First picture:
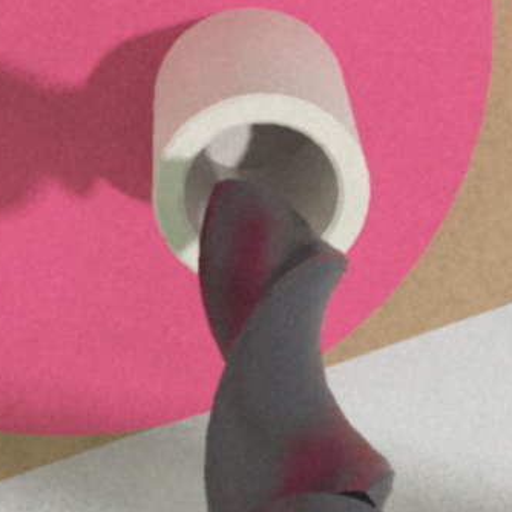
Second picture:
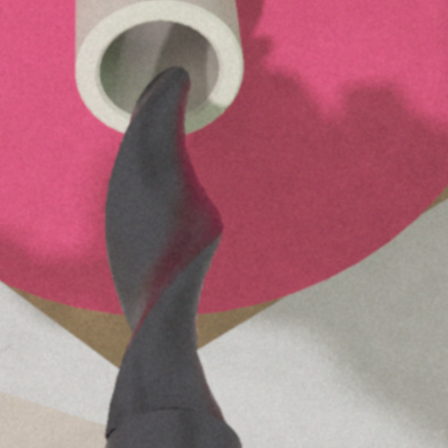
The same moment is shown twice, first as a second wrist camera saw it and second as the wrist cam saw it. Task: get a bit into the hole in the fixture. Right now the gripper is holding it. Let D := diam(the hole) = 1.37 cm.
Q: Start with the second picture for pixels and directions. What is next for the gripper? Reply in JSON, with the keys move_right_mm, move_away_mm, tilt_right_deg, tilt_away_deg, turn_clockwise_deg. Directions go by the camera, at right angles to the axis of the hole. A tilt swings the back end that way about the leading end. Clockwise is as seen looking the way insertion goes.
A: {"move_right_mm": 0.2, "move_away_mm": 0.2, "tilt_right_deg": 1, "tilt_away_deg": 0, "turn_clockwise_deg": 0}
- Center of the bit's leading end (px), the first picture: [268, 227]
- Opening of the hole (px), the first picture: [261, 197]
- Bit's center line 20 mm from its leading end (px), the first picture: [282, 341]
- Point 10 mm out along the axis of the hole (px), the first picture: [267, 247]
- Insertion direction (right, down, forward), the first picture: [-0.05, -0.45, 0.89]
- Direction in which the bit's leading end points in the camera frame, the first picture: [-0.05, -0.44, 0.90]
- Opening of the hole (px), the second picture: [159, 74]
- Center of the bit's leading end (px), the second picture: [159, 108]
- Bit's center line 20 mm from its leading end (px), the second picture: [164, 231]
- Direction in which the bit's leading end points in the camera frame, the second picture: [0.01, -0.73, 0.68]
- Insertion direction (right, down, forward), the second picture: [0.00, -0.73, 0.68]
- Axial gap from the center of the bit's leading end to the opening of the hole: 6.6 mm
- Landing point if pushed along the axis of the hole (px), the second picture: [157, 73]
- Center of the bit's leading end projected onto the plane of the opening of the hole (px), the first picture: [264, 195]
